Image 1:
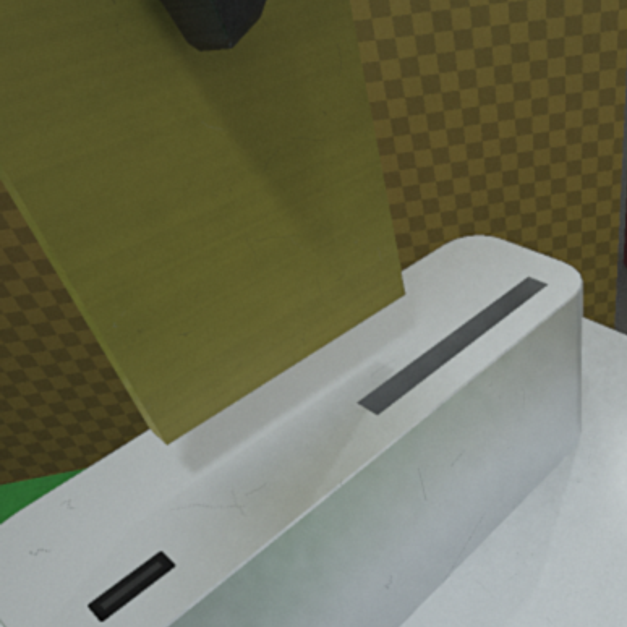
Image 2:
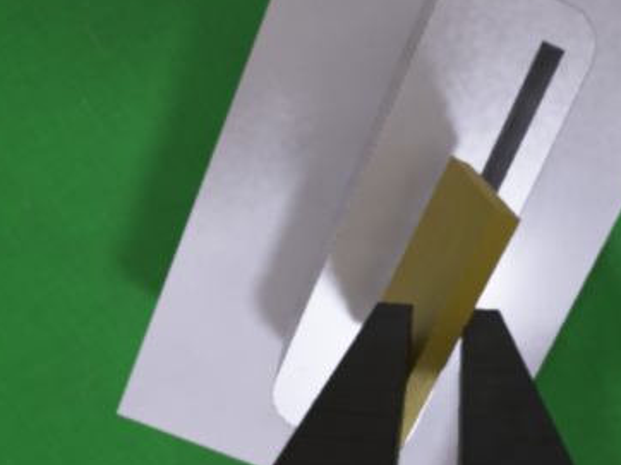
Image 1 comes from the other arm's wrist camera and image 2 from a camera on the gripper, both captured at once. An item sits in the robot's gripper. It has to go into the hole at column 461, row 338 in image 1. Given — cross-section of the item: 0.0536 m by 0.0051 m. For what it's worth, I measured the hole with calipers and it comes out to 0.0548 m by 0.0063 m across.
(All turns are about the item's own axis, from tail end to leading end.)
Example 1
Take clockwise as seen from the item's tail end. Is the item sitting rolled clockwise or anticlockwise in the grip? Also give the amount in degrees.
clockwise, 23 deg
